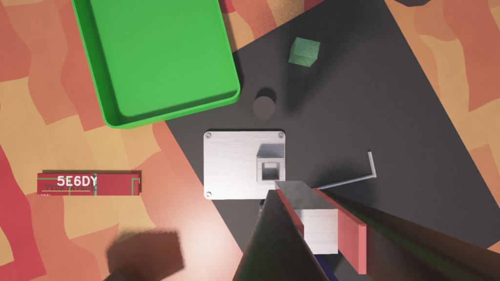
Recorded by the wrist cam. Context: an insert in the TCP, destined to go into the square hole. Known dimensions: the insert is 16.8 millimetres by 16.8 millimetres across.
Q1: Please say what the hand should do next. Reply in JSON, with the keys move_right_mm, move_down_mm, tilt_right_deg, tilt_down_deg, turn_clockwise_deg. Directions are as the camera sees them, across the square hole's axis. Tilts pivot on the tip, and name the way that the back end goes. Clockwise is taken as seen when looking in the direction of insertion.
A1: {"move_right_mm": 0.0, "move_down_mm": 0.0, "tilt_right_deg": 0, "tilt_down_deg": 0, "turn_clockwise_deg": 0}
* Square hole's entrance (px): (270, 171)
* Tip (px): (288, 194)
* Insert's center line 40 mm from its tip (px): (311, 225)
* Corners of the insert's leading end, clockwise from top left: (274, 180), (301, 180), (301, 207), (274, 208)
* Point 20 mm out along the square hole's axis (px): (273, 175)
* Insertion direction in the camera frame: [-0.03, -0.01, 1.00]
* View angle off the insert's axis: 21.3°
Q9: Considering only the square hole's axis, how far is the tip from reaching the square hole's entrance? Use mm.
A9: Hard to tell when looking along the axis: roughly 60 to 80 mm. A look from the side would help.
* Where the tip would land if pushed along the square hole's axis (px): (270, 171)
